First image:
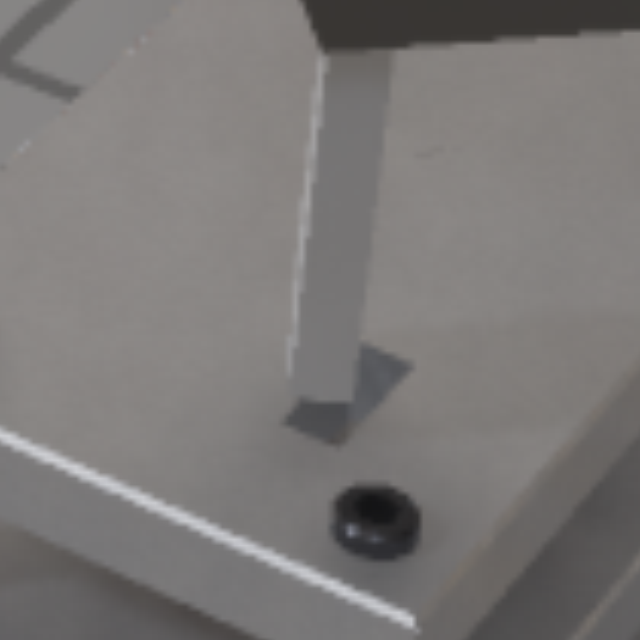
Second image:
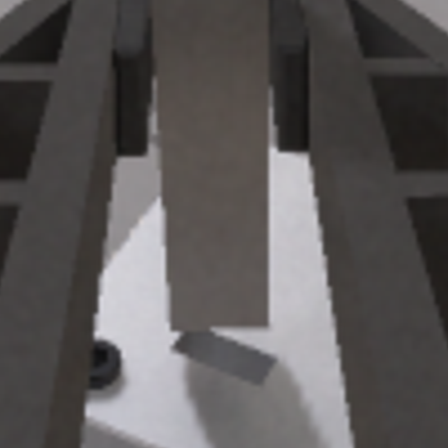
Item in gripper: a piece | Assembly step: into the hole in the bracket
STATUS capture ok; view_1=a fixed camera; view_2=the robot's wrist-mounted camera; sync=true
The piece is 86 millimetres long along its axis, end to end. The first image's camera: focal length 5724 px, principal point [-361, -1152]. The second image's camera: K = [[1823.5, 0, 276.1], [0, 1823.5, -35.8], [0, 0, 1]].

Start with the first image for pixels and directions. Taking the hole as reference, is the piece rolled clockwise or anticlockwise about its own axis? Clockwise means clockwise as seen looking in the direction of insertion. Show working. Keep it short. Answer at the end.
Across its leading end, its midline runs from [300, 352] to [342, 357]
Matched to the hole, that would run from [303, 346] to [339, 363]
So it's rolled about 27° anticlockwise
=> Anticlockwise
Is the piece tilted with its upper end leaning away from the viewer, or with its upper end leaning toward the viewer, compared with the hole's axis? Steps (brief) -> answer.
If it were straight, the piece would be seen about 53° from end-on
It's seen about 50° from end-on
Its upper end leans 53 - 50 = 3° toward the viewer, so its leading end points away from the viewer
=> Toward
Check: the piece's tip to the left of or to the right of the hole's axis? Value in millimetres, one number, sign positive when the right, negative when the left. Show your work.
Leading end at [321, 355], hole at [348, 393]
Gap along the axis ≈ 2.8 mm
Pushed straight in, it lands at [317, 395]
Its miss has a component of 30.2 px to the left
Scale that way ≈ 17.43 px/mm
Offset = 30.2 / 17.43 = 1.7 mm
=> -1.7
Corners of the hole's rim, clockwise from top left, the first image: [357, 339], [415, 365], [338, 448], [279, 422]
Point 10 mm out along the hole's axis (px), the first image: [362, 251]
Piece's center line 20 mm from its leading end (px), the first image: [353, 75]
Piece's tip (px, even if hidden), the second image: [219, 319]
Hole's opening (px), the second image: [223, 353]
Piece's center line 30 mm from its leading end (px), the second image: [212, 81]
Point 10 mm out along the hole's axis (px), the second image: [226, 281]
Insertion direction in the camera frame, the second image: [-0.04, 0.79, 0.61]
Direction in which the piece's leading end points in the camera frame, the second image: [0.00, 0.78, 0.62]
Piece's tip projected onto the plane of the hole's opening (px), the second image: [218, 339]
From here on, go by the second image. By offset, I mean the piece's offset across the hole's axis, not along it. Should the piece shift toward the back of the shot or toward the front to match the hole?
Toward the front
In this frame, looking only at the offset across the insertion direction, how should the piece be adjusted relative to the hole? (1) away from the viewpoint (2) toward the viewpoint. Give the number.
2
